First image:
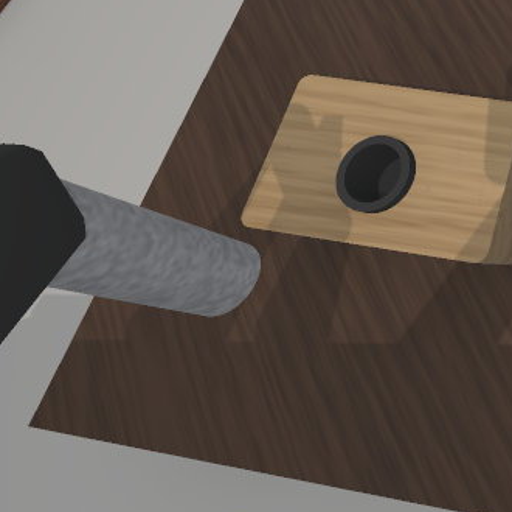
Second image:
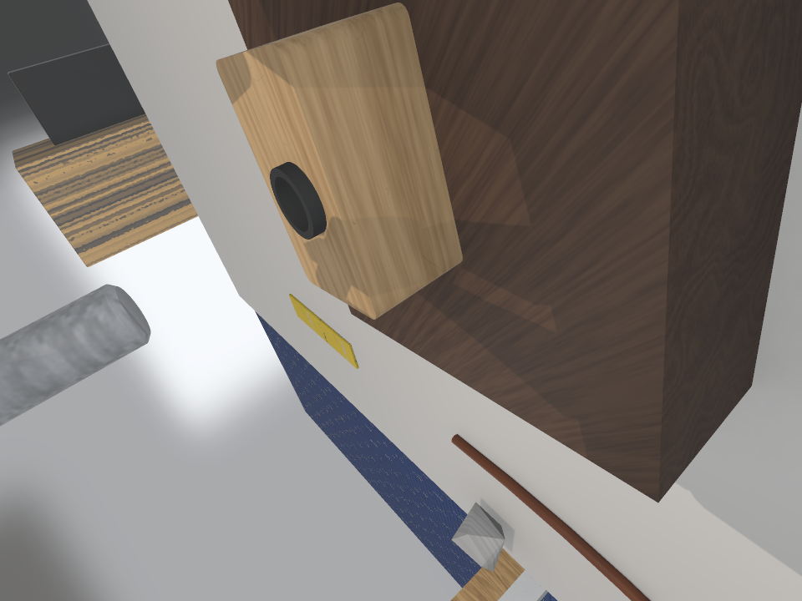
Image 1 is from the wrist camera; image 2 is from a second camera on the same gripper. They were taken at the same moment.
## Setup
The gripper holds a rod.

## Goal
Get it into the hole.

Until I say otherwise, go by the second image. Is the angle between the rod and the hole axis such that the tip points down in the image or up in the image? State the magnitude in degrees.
1 deg up
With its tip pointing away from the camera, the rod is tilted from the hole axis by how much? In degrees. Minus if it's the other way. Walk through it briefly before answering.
If it were straight, the rod would be seen about 92° from end-on
It's seen about 102° from end-on
Its tail end leans 102 - 92 = 10° away from the camera, so its tip points towards the camera
Answer: -10
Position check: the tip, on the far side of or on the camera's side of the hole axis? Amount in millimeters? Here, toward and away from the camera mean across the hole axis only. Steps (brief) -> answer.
The second image: tip at [133, 310], hole at [291, 205]
The first image: tip at [230, 279], hole at [372, 172]
Let g be the gap along the axis, d the offset away from the second image's camera, and s the offset downward in the second image
s ≈ 4.0 mm
In the second image it looks 28.2 mm out along the axis: 0.95 g + 0.32 d - 0.01 s = 28.2
In the first image it looks 20.9 mm across the axis (down is positive): -0.89 d + 0.45 s = 20.9
Solving: g = 37.0 mm, d = -21.5 mm
Answer: 21.5 mm to the camera's side
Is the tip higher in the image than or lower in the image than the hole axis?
lower
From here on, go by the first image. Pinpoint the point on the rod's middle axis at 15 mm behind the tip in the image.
[157, 260]
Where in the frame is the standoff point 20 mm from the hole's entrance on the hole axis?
[325, 157]
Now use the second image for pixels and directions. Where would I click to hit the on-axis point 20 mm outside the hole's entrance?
[206, 246]
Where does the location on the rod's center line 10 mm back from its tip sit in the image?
[67, 346]
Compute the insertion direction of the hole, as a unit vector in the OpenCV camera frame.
[0.76, -0.50, 0.40]
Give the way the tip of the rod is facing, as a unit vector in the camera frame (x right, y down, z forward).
[0.83, -0.51, 0.24]
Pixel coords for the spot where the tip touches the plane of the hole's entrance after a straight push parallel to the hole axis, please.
[334, 206]
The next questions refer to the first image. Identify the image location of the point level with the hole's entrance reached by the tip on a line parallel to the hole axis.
[350, 278]
